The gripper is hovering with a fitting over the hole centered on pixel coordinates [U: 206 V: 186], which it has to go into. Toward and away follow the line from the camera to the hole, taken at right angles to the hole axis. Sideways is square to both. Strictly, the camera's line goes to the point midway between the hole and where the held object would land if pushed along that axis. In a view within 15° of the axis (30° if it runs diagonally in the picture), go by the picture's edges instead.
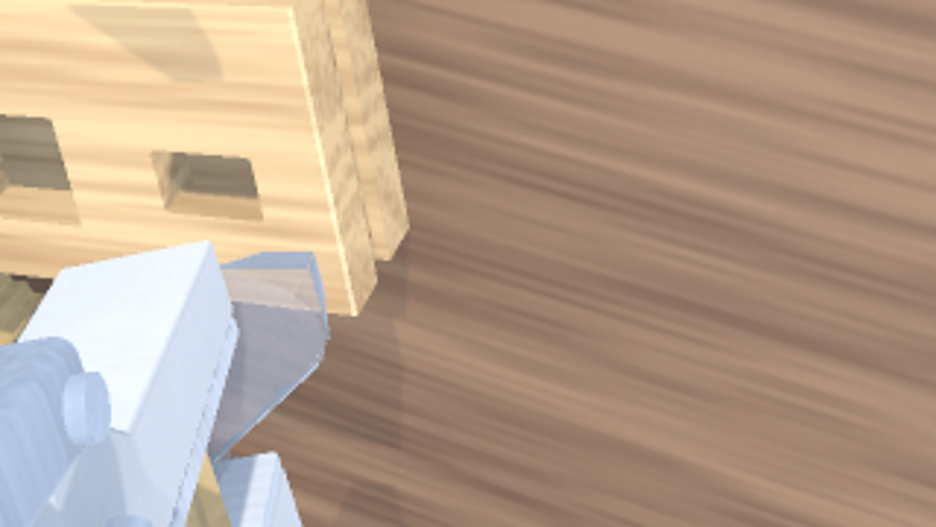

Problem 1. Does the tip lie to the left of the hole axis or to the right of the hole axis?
right
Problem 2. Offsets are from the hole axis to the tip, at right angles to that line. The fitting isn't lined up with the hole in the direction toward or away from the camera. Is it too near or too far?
Too near
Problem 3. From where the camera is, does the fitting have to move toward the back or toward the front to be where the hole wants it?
back
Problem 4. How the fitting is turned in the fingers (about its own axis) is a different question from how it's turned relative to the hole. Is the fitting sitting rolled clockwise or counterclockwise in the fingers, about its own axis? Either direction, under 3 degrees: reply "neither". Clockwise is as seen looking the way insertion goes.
neither
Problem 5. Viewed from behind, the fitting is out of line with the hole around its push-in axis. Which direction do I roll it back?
Clockwise
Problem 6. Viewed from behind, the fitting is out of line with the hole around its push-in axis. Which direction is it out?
Counterclockwise
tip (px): (291, 268)
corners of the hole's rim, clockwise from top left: (149, 150), (250, 158), (265, 222), (165, 212)
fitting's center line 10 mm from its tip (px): (252, 322)
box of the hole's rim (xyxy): [149, 150, 265, 222]
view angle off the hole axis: 46.4 degrees
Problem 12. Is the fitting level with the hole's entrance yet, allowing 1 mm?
no
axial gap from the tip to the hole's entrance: 1.2 cm
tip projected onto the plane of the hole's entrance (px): (333, 206)
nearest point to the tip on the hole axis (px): (158, 245)
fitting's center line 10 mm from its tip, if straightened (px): (252, 327)
